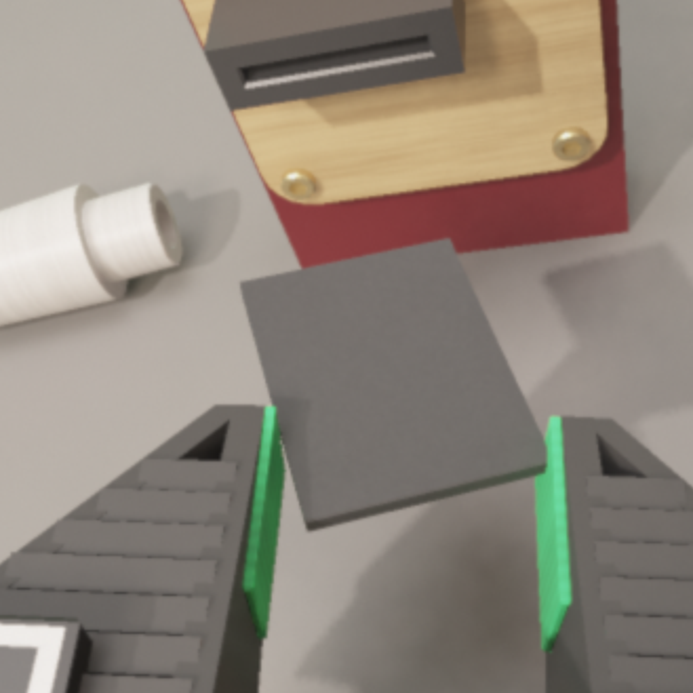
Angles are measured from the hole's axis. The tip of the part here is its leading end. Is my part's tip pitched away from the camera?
Yes.
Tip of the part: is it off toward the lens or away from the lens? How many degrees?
Away from the lens, 7°
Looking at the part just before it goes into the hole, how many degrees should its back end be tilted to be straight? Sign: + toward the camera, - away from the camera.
-7°
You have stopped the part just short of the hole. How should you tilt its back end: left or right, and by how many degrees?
Left, 18°
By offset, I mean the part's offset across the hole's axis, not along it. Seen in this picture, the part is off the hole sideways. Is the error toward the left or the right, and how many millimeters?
Toward the right, 4 mm
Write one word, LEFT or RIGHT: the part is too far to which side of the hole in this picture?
RIGHT
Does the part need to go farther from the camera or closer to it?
Closer to the camera, by 3 mm.
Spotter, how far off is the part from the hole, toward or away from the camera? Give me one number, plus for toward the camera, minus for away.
-3 mm
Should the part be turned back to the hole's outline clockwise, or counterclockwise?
counterclockwise
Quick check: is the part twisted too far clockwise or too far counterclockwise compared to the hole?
clockwise
